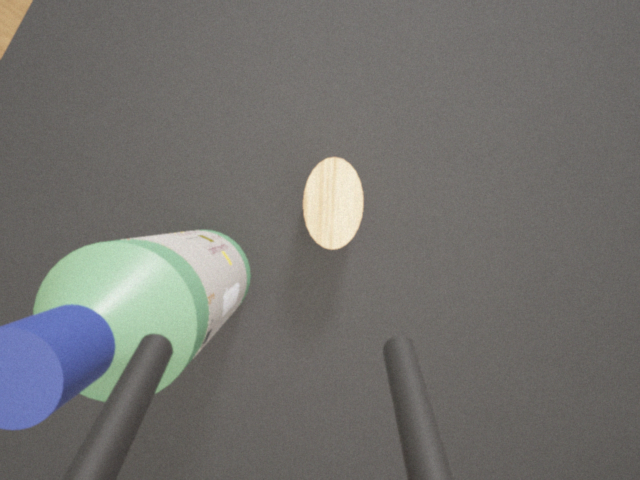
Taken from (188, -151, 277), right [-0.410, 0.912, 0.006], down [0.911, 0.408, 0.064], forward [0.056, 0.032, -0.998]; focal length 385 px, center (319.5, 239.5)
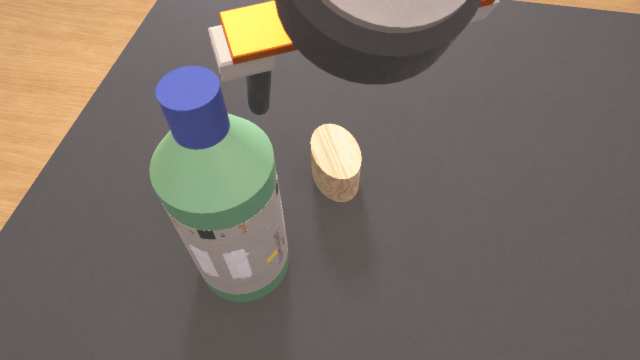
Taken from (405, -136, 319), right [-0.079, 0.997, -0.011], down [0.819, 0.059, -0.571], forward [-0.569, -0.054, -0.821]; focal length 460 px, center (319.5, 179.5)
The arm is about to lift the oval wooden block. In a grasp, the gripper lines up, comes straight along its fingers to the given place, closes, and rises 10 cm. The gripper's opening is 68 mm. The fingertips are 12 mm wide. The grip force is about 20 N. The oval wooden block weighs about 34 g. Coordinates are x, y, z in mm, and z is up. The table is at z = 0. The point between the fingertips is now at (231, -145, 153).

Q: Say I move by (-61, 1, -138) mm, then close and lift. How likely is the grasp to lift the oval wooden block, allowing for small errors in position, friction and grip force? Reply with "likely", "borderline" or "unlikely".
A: likely
